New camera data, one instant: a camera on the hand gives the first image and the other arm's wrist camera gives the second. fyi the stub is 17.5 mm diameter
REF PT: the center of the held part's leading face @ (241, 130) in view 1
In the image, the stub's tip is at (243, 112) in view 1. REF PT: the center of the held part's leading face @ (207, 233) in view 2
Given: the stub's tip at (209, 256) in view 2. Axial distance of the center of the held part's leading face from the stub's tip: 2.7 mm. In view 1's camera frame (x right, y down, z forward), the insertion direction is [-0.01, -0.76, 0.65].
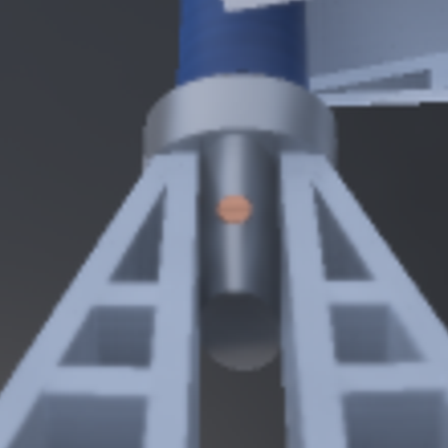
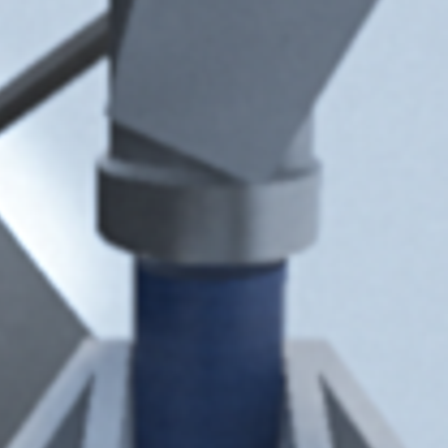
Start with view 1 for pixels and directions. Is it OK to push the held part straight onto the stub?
Yes. It's lined up and straight, so guide it straight on.
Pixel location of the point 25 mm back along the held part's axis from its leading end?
(239, 304)
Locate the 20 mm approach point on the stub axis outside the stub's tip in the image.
(242, 247)
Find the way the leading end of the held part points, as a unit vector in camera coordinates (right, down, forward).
[-0.01, -0.76, 0.65]
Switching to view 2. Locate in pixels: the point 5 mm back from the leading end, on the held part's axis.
(208, 189)
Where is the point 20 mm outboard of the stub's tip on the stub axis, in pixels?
(212, 77)
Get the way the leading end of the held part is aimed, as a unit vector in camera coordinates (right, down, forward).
[-0.02, 0.97, 0.23]
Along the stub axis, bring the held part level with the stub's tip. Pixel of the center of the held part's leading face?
(207, 256)
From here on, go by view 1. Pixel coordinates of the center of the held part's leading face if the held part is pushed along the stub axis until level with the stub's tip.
(241, 113)
